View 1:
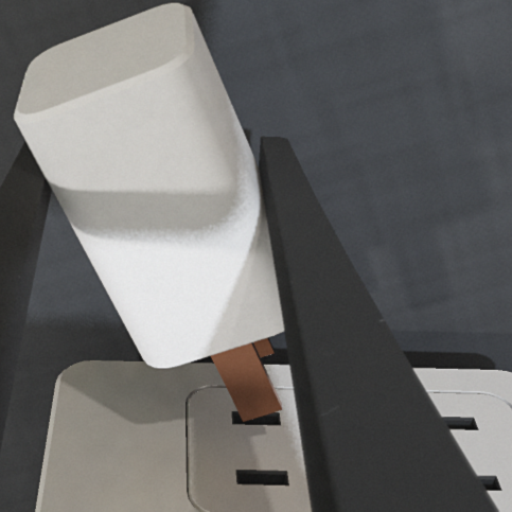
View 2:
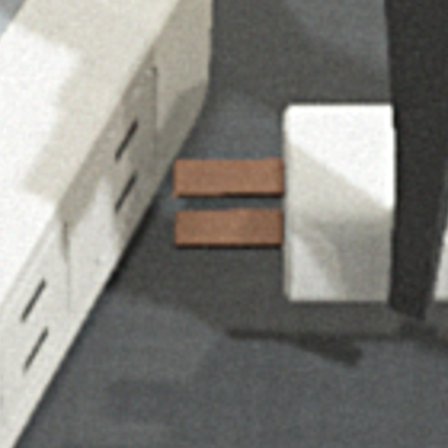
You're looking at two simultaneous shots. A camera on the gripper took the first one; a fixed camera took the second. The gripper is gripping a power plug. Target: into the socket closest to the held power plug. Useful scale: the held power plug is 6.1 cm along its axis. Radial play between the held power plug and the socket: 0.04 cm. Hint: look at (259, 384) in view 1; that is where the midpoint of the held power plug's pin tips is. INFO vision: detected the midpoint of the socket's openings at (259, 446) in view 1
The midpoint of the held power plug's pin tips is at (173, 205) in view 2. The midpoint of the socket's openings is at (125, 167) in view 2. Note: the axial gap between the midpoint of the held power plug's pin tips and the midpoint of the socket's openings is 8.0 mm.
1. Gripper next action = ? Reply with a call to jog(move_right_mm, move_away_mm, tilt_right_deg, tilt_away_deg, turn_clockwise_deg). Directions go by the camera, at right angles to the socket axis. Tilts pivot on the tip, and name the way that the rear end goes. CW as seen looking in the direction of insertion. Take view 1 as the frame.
jog(0.7, -5.0, 23, 6, 0)
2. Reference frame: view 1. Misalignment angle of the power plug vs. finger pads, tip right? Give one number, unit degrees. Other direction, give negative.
23.4
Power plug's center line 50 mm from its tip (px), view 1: (135, 124)
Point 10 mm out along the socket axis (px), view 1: (263, 396)
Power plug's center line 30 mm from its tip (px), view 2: (371, 203)
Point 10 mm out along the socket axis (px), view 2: (186, 189)
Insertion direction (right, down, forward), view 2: [-0.92, -0.33, 0.23]
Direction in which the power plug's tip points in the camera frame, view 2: [-1.00, 0.01, 0.02]
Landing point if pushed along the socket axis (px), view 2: (125, 187)
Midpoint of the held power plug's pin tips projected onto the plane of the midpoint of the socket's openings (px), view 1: (256, 424)
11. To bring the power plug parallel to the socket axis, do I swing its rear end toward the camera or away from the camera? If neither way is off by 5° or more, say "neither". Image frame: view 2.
Toward
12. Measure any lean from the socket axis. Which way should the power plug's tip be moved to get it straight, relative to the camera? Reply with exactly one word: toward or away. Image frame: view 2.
away
